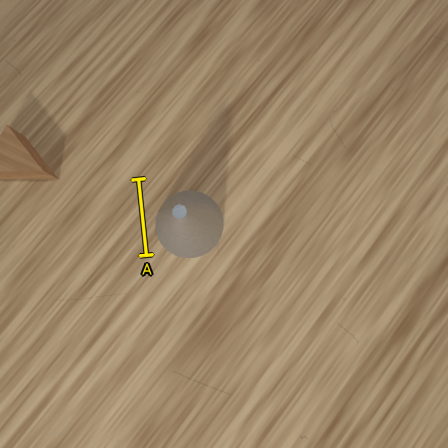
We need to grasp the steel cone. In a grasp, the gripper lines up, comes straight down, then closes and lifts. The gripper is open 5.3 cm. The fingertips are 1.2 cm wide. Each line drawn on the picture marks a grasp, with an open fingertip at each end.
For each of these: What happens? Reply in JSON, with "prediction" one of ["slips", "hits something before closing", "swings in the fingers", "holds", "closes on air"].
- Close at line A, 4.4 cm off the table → {"prediction": "closes on air"}
